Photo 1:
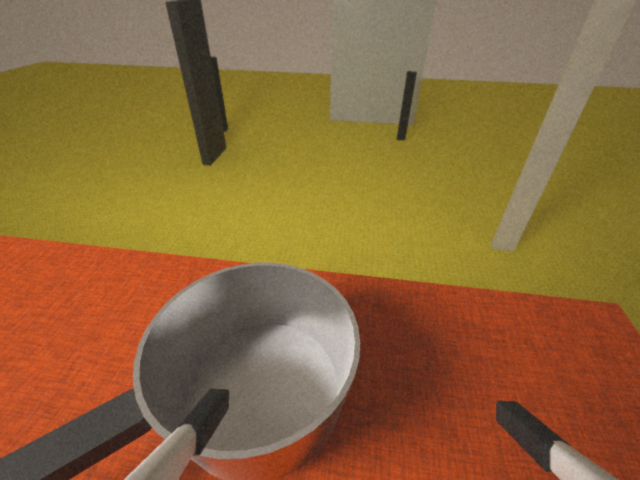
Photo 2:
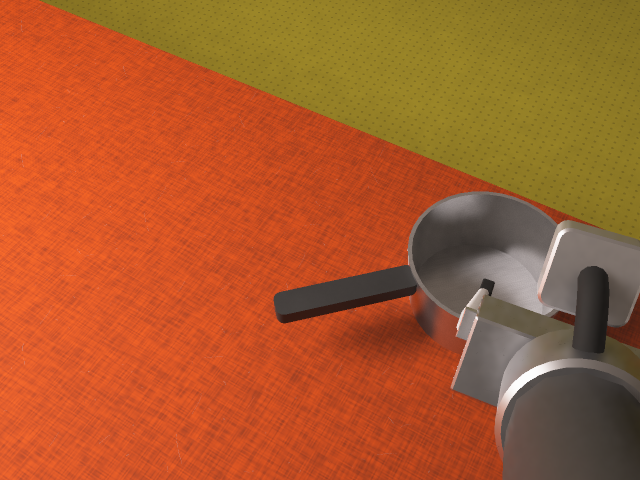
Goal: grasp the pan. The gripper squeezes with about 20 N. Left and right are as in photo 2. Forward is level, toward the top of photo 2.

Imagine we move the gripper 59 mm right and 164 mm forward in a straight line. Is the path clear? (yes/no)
yes
